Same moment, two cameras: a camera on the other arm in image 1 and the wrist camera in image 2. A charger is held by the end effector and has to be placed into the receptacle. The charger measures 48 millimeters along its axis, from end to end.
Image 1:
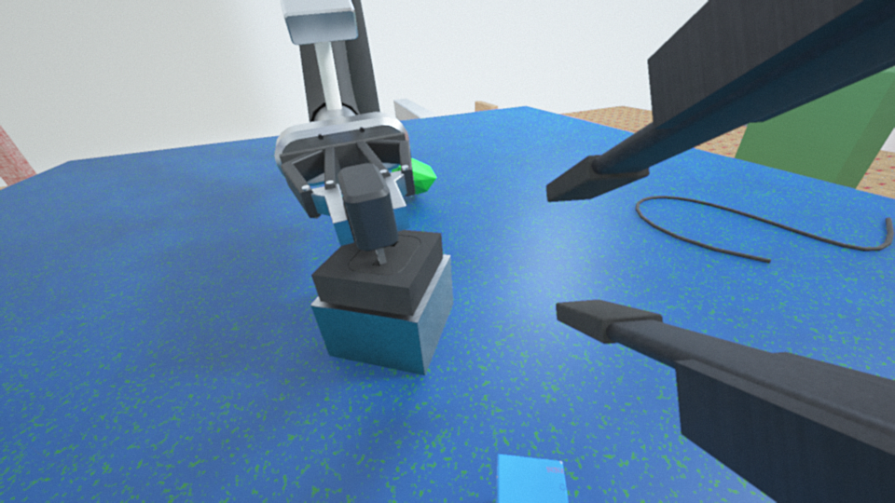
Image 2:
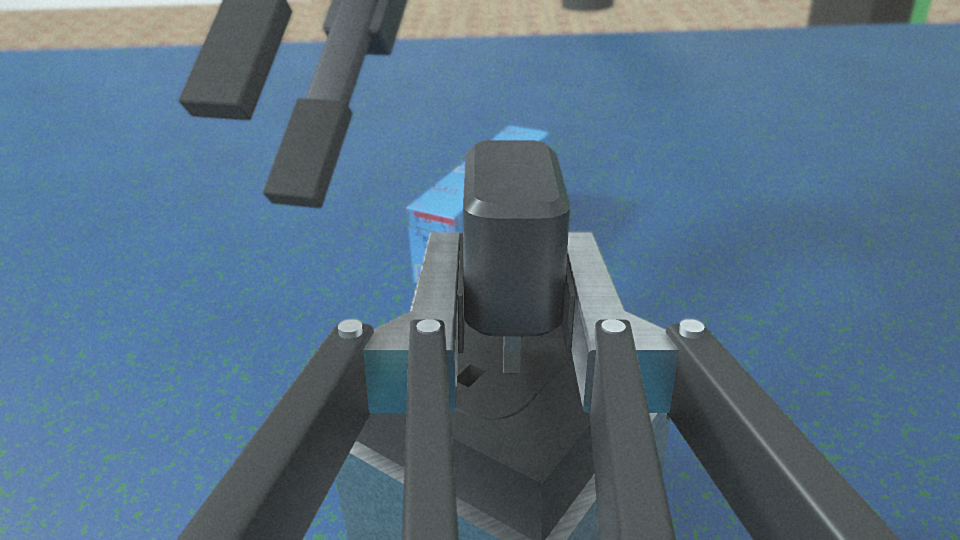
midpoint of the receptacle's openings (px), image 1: (386, 252)
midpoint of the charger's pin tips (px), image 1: (378, 251)
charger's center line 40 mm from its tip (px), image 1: (364, 192)
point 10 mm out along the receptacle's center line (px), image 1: (383, 238)
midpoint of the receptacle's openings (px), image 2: (494, 352)
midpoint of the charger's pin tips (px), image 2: (509, 341)
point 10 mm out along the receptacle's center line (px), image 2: (493, 322)
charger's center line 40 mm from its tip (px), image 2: (513, 201)
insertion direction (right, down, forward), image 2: [0.04, 0.84, 0.54]
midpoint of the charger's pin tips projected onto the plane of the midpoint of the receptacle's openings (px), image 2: (509, 349)
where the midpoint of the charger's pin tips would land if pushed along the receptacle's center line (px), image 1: (379, 254)
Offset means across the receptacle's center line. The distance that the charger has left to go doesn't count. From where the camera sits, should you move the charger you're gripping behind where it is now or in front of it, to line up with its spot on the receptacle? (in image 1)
Behind
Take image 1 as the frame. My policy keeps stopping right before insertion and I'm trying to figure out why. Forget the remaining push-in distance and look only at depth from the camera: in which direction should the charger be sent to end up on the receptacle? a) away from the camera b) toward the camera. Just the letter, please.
a
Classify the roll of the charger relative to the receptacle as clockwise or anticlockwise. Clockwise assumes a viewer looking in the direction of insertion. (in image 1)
anticlockwise
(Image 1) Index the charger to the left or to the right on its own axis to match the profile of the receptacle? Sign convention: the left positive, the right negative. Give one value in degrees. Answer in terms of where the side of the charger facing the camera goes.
+35.8
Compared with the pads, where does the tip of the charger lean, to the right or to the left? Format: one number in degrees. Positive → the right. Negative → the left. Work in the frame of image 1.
0.0
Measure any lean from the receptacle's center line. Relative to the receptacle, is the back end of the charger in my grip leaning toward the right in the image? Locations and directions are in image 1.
No
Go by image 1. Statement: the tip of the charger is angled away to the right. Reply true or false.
true
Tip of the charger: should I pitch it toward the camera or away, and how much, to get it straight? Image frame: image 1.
Toward, 4.2°
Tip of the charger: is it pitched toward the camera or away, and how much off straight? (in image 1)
Away, 4.2°
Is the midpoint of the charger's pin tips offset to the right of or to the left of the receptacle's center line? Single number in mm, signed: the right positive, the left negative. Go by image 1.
-4.1
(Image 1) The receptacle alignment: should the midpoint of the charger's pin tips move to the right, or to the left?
right
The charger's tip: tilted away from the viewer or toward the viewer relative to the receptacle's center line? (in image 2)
toward
